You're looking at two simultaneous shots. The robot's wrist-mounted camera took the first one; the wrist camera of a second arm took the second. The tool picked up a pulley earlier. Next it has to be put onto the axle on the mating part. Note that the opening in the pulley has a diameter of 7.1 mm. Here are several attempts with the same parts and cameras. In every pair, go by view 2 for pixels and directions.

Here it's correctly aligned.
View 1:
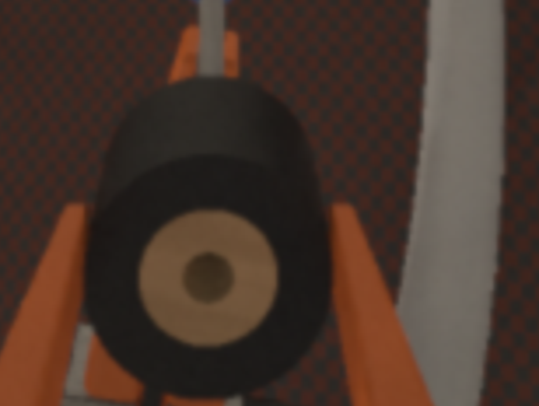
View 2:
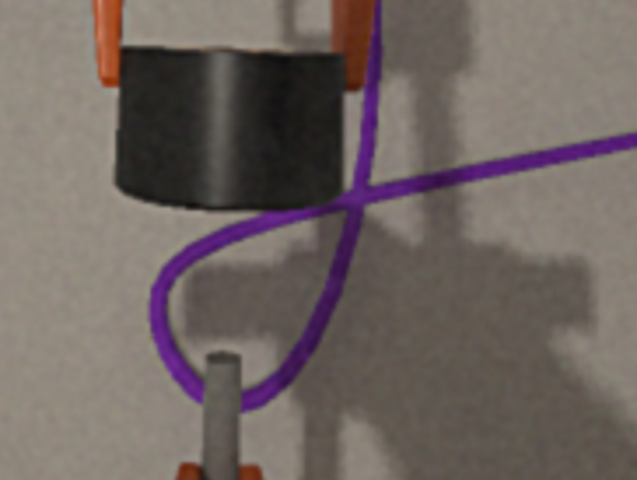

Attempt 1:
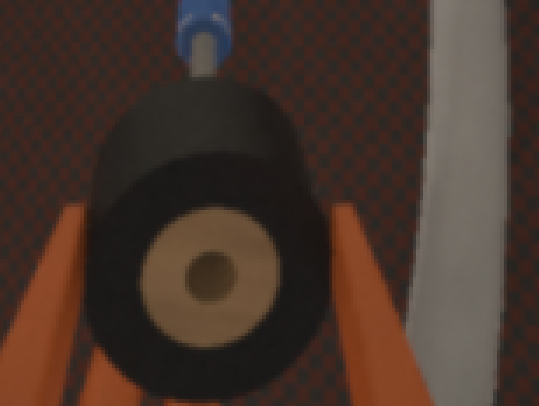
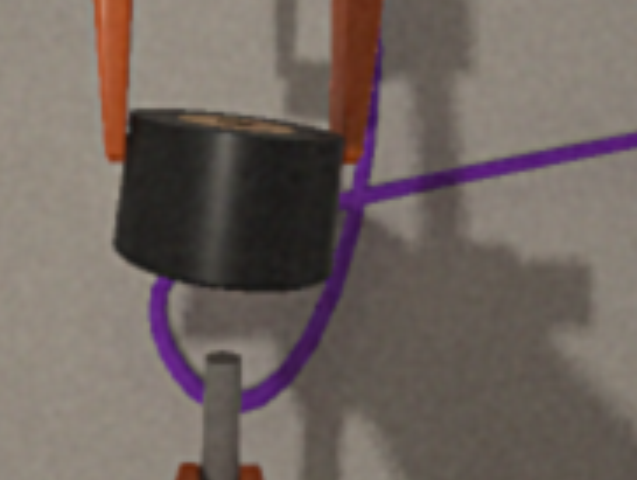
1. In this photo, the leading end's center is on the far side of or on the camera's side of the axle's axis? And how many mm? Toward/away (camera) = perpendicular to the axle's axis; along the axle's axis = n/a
7 mm to the far side
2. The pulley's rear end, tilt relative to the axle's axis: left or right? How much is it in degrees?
5° right
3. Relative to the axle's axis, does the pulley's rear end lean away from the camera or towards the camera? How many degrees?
1° away
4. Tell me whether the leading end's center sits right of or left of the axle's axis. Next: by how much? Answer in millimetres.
1 mm left
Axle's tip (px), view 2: (223, 358)
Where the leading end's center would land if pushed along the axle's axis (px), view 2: (219, 341)

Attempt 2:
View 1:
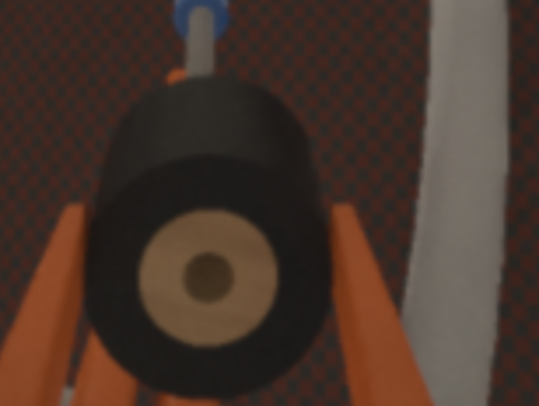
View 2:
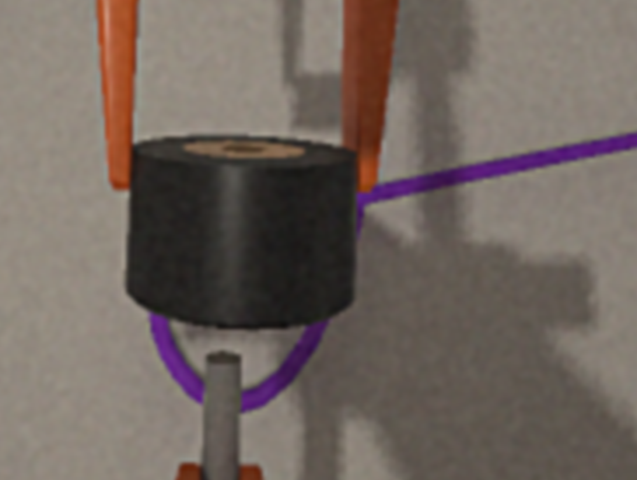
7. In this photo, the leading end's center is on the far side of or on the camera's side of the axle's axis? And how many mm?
2 mm to the far side
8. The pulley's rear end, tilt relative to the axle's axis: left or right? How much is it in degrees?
0°
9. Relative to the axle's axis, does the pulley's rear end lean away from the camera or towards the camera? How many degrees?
0°
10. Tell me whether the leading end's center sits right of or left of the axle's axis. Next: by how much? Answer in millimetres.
2 mm right
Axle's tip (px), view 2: (223, 358)
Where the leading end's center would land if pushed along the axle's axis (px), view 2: (238, 354)

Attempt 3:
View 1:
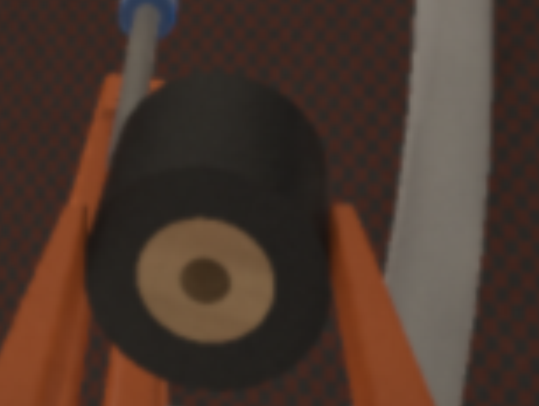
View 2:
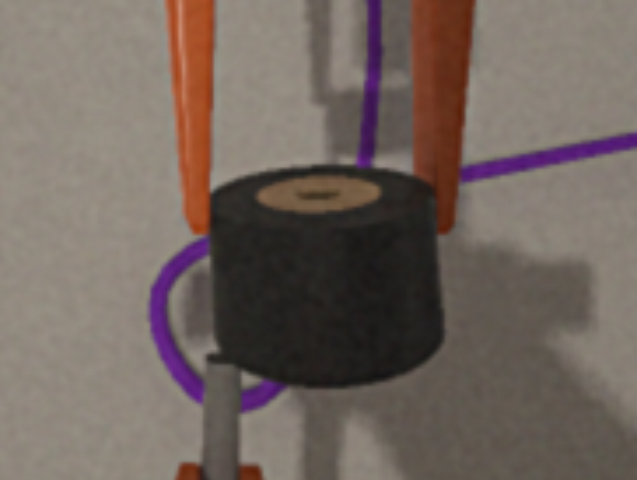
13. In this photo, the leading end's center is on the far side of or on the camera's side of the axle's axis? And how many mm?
5 mm to the far side
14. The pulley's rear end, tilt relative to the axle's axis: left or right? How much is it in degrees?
5° left
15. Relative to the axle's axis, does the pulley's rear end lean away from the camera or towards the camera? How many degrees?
5° towards
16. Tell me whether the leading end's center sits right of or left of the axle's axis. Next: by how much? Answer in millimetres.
15 mm right
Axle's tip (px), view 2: (223, 358)
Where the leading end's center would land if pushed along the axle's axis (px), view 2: (328, 352)
